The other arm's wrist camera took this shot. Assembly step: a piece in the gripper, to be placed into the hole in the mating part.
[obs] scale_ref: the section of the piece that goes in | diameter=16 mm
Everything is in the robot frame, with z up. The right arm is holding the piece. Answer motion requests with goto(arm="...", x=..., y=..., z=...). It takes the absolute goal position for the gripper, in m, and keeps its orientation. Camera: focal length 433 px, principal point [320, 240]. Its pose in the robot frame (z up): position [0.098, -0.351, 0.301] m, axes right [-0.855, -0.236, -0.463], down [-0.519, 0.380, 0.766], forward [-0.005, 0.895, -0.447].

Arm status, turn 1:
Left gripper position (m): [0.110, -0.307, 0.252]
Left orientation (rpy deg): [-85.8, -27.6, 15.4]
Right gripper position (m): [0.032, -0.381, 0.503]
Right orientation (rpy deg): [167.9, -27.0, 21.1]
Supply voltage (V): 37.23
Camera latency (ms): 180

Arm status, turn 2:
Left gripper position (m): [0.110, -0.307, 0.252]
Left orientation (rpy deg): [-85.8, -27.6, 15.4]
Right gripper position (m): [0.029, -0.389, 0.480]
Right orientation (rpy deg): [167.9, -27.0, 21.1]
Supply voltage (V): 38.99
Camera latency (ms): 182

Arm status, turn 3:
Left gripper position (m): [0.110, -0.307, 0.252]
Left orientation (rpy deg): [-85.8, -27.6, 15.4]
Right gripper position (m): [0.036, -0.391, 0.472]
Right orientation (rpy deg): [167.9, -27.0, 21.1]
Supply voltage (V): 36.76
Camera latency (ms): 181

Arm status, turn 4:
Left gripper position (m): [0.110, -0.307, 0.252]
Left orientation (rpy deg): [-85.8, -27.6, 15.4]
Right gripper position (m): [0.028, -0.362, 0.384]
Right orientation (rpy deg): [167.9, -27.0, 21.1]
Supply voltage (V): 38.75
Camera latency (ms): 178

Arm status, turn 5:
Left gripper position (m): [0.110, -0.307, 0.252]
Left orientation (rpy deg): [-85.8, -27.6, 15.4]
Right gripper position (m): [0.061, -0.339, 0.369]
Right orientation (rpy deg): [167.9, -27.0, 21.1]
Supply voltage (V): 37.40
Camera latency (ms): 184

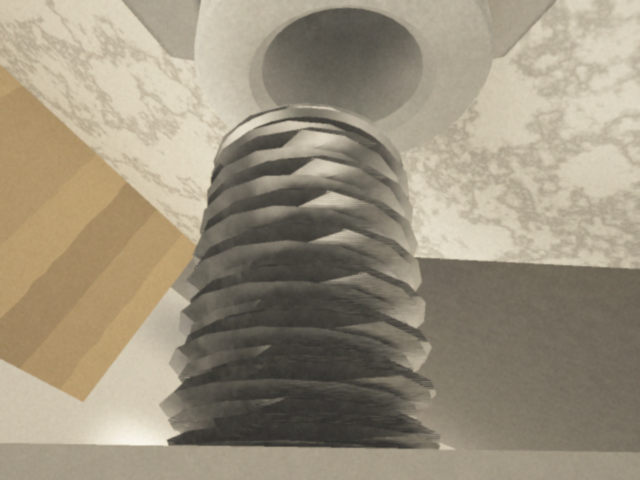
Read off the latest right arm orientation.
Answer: [167.9, -27.0, 21.1]
